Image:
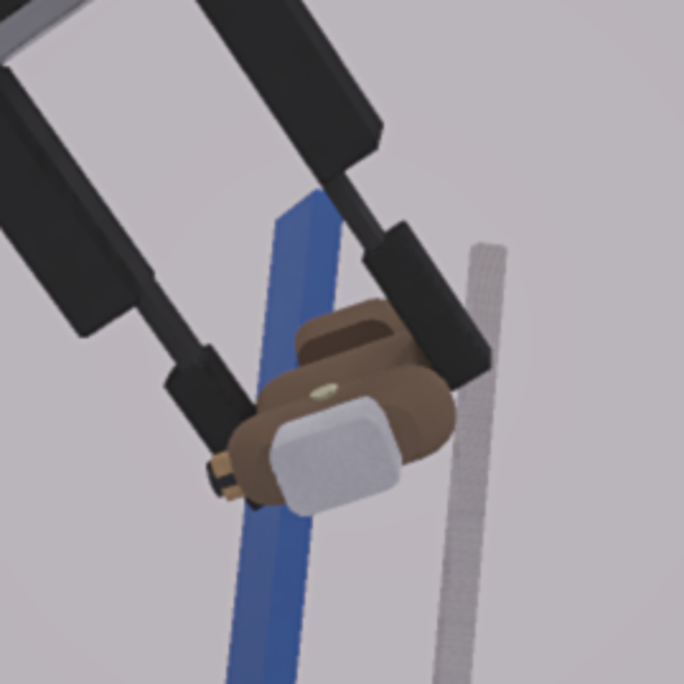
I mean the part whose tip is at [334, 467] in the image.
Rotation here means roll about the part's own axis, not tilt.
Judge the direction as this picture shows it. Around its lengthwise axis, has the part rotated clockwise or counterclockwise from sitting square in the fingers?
clockwise
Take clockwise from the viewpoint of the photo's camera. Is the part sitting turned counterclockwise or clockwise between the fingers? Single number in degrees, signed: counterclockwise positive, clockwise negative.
-13
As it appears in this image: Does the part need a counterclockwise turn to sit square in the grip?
yes
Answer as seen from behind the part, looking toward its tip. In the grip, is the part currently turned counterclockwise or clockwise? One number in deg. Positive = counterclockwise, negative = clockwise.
13
